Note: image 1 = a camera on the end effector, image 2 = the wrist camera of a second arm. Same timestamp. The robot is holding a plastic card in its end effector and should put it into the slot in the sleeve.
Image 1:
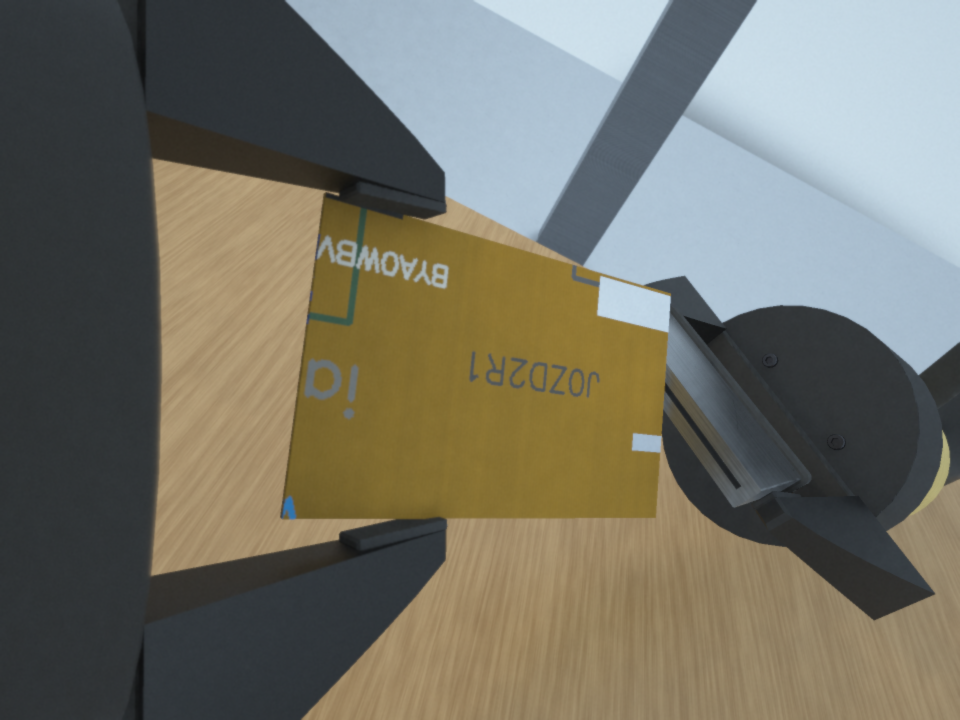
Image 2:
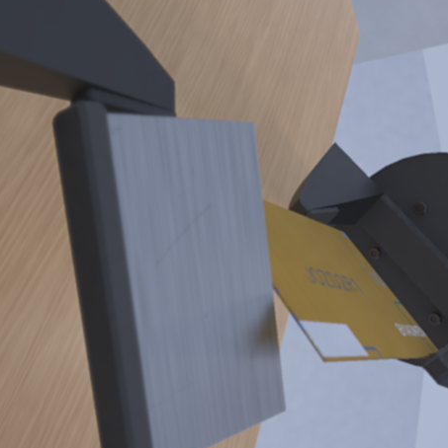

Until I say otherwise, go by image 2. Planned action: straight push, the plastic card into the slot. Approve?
Not yet. Tilt the plastic card's tail end 12° up in the image and 12° closer to the camera, pivoting on its tip. Turn it 39° counterclockwise, as seen from its tail end. Move the plastic card 2.8 mm down in the image and 2.0 mm closer to the camera. Then guide it straight in.
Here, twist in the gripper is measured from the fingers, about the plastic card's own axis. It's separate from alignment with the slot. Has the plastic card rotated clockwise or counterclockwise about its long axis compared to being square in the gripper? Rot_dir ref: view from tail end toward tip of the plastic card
Counterclockwise
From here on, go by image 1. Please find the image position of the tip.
(662, 403)
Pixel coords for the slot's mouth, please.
(667, 389)
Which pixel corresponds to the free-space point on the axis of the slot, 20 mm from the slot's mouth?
(628, 386)
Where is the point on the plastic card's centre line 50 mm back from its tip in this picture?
(488, 377)
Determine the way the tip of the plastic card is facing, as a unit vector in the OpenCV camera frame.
[0.85, 0.14, 0.51]
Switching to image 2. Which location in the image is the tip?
(254, 258)
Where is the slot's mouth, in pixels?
(257, 271)
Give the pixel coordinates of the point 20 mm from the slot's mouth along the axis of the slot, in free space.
(314, 259)
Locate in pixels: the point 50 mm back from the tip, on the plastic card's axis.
(346, 280)
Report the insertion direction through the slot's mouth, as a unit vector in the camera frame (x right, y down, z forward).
[-0.73, 0.17, -0.66]
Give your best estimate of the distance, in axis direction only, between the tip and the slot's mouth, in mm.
2.0 mm
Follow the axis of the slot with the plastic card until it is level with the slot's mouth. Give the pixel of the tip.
(248, 259)
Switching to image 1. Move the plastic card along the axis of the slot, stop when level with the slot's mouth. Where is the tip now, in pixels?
(666, 403)
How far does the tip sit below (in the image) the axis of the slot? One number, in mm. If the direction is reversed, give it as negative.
3.4
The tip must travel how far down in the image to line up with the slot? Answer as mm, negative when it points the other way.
-3.4
